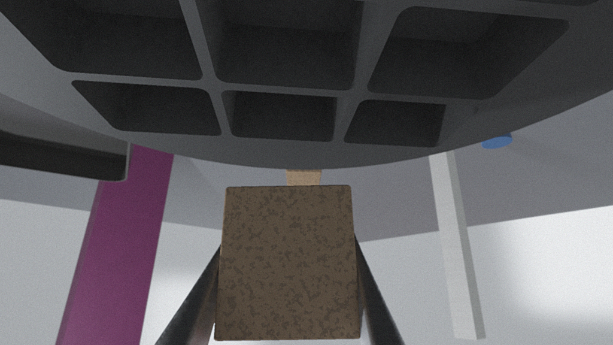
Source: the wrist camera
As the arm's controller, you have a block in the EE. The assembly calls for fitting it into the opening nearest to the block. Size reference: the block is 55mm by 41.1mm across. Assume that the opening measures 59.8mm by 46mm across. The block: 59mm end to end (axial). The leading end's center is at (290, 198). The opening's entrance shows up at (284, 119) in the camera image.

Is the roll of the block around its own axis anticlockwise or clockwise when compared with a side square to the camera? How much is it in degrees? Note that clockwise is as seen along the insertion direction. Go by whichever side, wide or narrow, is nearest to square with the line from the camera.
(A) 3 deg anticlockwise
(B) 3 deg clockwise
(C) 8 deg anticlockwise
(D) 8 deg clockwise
A

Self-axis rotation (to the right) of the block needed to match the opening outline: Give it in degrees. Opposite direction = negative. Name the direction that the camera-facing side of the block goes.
6

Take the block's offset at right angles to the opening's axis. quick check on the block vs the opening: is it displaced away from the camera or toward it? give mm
away from the camera, 4.9 mm

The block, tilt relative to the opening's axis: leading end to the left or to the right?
left

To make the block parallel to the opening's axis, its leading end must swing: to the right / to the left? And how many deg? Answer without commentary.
2 deg right
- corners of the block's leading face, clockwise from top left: (225, 186), (350, 184), (341, 207), (243, 209)
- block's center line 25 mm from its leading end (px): (290, 250)
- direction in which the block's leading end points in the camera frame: [-0.02, -0.94, 0.35]

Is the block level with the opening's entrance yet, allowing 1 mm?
no
